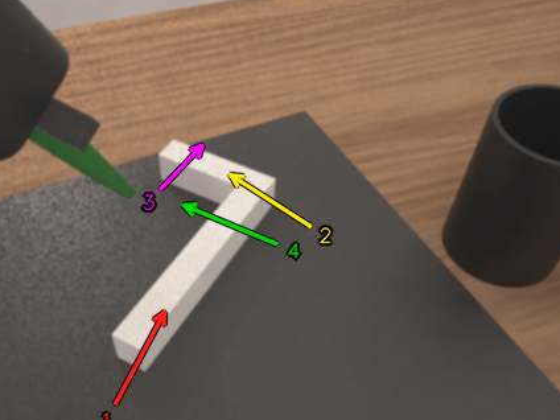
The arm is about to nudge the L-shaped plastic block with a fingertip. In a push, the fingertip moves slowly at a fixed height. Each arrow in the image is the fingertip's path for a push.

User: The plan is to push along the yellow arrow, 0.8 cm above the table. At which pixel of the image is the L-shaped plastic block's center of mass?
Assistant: (203, 233)

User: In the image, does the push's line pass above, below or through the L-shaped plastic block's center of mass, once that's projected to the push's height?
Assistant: Above it

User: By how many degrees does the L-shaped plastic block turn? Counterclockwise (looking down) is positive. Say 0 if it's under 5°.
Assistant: 25
